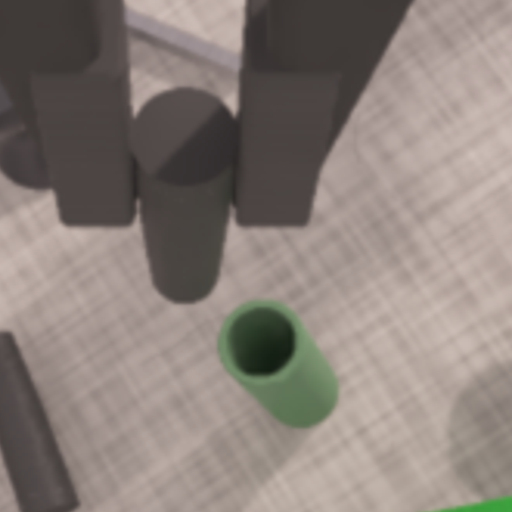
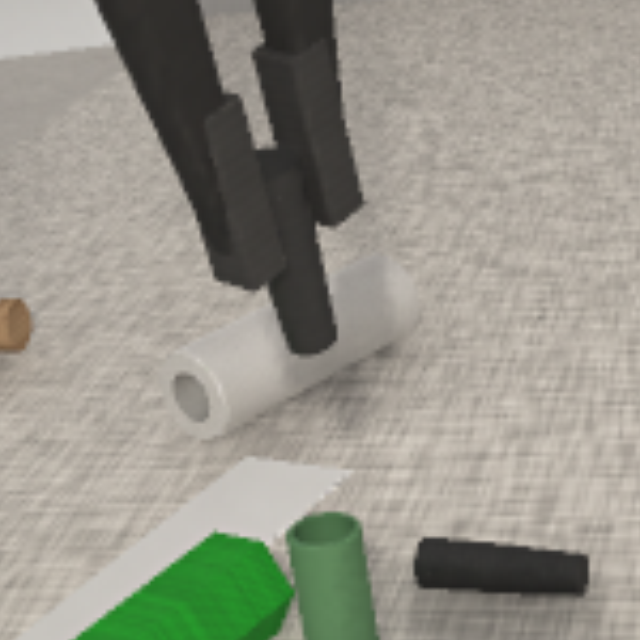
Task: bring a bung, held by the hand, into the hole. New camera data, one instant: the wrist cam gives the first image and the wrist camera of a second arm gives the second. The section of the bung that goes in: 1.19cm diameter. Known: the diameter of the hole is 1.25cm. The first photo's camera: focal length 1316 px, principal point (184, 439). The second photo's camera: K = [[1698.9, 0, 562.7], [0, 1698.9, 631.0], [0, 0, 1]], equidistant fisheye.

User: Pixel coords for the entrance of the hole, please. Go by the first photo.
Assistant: (261, 342)

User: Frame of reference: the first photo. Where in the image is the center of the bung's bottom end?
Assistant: (184, 272)

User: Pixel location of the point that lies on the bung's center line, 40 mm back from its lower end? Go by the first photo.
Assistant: (184, 138)

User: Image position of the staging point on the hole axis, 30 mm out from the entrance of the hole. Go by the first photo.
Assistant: (225, 299)

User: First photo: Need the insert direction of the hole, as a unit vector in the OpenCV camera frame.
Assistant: [0.24, 0.15, 0.96]

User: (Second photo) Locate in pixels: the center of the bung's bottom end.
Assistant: (312, 340)

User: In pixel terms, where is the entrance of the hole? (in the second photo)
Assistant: (323, 529)

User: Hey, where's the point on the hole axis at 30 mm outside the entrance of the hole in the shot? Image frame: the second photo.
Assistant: (301, 395)

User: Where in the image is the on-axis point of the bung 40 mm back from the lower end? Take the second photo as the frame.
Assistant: (265, 166)

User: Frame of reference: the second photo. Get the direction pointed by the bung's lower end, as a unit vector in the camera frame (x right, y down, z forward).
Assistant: [0.13, 0.68, 0.72]

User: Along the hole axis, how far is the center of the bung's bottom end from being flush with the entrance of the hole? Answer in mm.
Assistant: 40.5 mm

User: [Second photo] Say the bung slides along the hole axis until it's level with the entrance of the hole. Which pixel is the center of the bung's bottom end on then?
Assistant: (341, 523)

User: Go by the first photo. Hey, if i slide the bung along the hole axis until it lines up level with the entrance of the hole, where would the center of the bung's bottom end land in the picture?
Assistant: (239, 334)

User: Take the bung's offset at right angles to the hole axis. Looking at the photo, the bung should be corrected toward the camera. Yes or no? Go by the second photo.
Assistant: Yes

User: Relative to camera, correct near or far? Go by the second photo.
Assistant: Near

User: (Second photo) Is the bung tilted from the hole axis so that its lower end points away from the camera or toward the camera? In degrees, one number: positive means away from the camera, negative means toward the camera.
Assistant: 14

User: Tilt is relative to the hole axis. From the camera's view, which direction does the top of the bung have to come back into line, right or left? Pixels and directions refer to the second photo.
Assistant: Right

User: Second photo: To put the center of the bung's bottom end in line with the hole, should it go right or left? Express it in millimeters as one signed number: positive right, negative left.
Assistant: -3.8

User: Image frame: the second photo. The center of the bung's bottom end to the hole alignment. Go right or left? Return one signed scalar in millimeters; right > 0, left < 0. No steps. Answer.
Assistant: -3.8

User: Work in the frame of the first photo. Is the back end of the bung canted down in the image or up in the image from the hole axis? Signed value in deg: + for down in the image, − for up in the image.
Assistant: -7
